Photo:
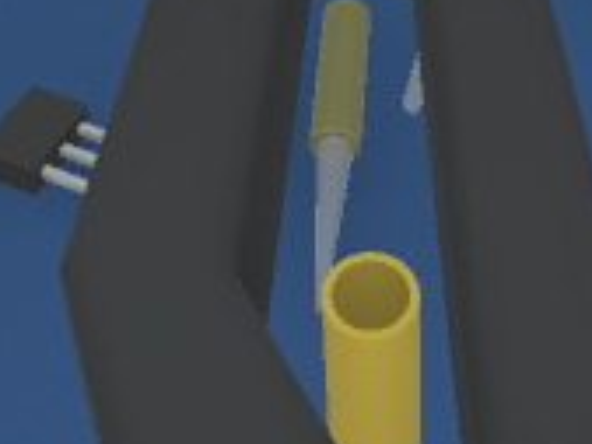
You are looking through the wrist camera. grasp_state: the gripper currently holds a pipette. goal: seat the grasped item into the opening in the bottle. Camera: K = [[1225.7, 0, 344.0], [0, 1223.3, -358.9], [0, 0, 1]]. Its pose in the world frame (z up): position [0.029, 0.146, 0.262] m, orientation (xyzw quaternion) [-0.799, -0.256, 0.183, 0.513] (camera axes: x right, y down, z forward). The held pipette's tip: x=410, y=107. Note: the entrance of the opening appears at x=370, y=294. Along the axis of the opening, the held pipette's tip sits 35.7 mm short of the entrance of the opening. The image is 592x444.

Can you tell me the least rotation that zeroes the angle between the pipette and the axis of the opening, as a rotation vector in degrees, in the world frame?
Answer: [17, -12, 0]

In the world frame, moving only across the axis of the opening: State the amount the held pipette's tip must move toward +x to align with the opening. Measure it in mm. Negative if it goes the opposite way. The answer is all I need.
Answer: -6.2

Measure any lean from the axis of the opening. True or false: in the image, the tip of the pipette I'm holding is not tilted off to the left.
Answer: False

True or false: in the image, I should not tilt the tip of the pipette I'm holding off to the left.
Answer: True

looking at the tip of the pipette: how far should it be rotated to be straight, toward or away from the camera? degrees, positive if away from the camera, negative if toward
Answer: +7°

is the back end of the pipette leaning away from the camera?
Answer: yes

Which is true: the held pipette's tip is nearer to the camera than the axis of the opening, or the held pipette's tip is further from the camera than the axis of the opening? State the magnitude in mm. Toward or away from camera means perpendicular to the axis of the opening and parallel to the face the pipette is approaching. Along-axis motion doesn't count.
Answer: 3.2 mm nearer

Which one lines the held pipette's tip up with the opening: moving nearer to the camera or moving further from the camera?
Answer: Further

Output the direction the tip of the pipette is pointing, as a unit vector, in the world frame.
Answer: [-0.21, -0.28, -0.94]

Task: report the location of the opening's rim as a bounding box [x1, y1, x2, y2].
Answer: [331, 260, 409, 330]

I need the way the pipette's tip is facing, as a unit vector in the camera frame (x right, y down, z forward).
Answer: [-0.31, 0.90, 0.29]

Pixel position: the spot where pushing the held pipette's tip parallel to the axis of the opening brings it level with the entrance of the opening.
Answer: x=412, y=316
